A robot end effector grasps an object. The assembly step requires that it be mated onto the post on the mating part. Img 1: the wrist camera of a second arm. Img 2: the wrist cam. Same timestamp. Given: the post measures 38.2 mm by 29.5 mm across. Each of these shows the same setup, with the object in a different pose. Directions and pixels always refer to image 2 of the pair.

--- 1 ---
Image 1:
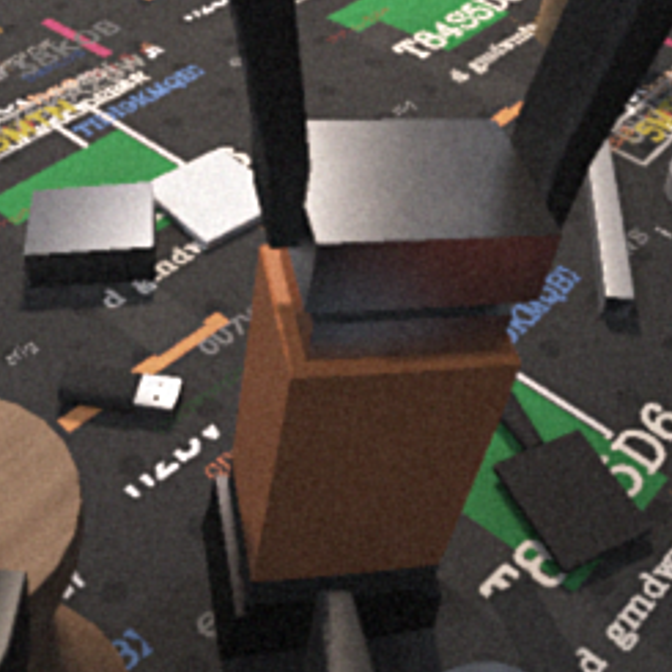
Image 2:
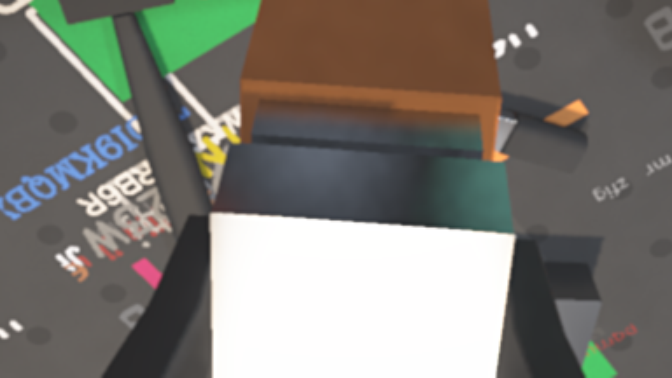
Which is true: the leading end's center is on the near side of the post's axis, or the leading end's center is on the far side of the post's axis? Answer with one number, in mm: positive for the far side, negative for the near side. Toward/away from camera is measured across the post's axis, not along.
0.0
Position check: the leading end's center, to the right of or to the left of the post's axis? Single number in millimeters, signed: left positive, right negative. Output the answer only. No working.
0.0
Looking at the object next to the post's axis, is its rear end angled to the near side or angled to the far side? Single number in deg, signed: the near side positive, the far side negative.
0.0
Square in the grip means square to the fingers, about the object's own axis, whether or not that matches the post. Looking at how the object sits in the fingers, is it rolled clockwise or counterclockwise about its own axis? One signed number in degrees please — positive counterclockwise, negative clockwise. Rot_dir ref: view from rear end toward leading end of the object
0.0
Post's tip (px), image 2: [362, 211]
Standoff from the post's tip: 5.2 mm

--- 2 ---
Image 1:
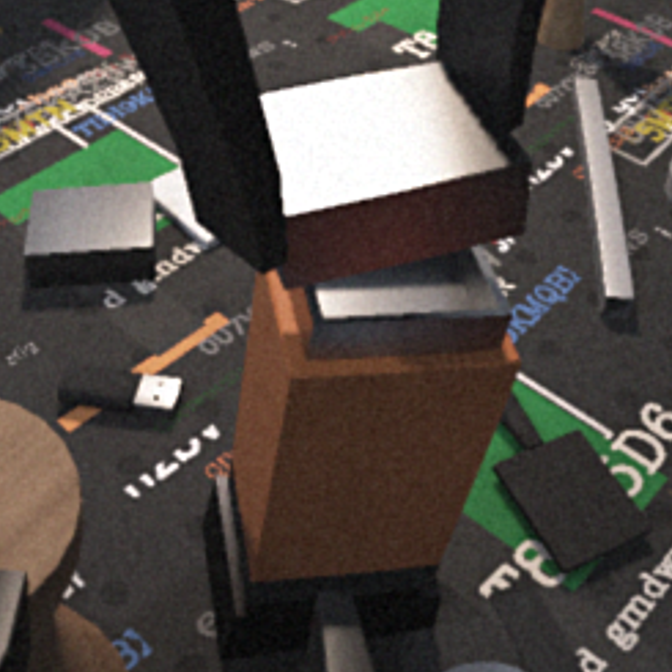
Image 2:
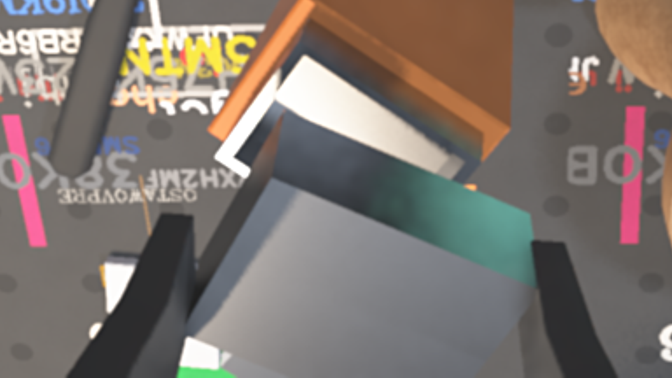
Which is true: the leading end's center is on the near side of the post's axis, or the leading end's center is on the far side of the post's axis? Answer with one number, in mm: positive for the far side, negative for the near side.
3.2
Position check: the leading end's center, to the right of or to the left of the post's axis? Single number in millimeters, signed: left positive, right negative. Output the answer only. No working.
-5.8
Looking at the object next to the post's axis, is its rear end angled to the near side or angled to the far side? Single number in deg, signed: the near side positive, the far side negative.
-4.9
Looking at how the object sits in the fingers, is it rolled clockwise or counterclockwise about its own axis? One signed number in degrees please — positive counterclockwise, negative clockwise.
-23.5
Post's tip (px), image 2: [345, 159]
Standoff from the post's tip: 14.0 mm
